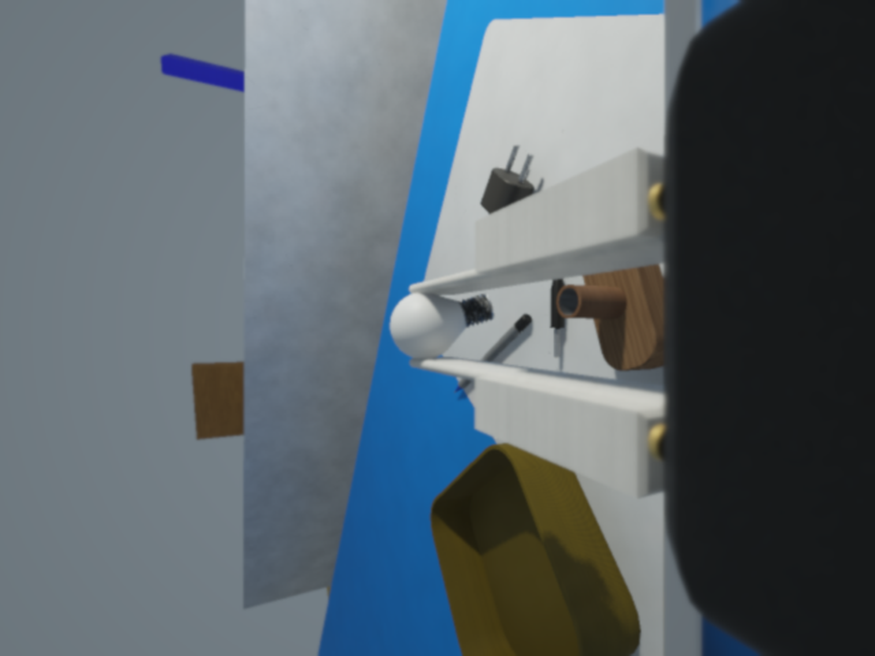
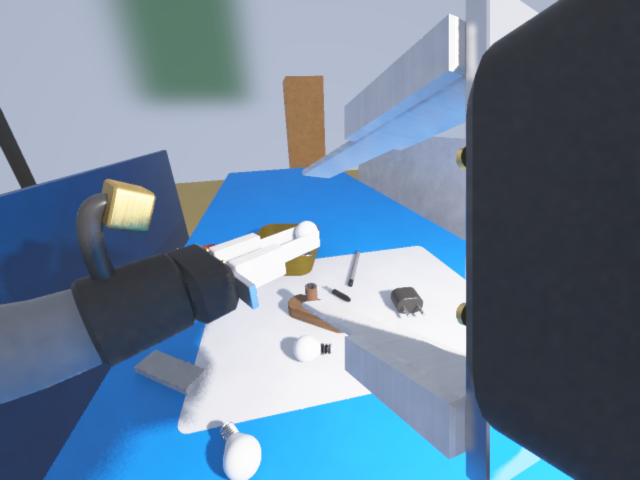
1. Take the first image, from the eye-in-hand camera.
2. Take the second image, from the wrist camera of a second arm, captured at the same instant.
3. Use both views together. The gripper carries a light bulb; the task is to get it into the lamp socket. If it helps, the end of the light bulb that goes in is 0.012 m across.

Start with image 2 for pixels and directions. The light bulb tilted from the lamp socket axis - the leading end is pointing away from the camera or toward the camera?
Toward
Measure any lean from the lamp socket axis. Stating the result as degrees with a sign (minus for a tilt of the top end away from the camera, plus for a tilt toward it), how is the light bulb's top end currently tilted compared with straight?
-25°
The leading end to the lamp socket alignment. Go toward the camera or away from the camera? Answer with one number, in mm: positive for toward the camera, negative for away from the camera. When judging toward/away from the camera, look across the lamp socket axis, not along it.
2.1
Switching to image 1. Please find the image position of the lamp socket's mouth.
(568, 301)
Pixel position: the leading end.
(489, 306)
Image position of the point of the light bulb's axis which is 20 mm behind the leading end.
(442, 320)
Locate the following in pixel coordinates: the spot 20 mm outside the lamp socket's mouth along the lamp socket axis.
(532, 300)
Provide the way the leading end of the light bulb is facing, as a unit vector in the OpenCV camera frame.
[0.95, -0.29, 0.10]
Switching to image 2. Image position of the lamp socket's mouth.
(310, 286)
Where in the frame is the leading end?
(306, 255)
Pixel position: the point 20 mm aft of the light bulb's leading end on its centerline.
(306, 238)
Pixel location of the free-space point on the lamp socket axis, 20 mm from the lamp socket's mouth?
(310, 272)
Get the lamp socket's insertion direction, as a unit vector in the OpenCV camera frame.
[0.04, 0.91, 0.41]
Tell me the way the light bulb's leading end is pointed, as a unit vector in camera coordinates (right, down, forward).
[0.01, 1.00, -0.03]
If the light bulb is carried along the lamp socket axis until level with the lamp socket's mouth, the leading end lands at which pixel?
(308, 285)
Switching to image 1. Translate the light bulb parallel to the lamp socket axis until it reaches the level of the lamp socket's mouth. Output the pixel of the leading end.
(569, 308)
